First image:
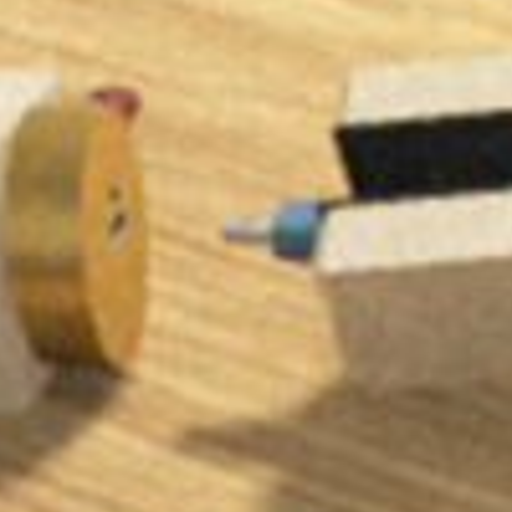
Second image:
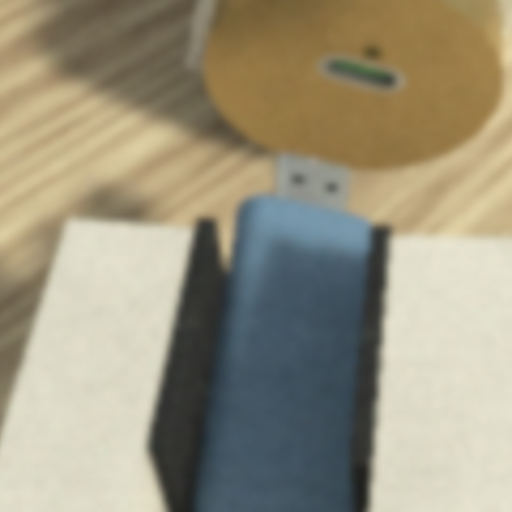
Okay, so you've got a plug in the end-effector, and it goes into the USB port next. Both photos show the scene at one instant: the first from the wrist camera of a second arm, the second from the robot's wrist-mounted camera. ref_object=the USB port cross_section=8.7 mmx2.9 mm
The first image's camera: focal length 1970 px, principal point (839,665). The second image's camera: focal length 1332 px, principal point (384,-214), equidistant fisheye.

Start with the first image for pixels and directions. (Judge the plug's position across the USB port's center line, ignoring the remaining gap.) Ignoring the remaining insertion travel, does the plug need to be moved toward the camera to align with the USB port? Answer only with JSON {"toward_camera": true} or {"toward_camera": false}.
{"toward_camera": false}

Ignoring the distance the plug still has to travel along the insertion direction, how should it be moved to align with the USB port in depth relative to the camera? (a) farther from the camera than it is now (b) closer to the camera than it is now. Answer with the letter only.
a

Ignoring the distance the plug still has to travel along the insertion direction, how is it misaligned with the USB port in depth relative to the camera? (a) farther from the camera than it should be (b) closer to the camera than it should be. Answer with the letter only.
b
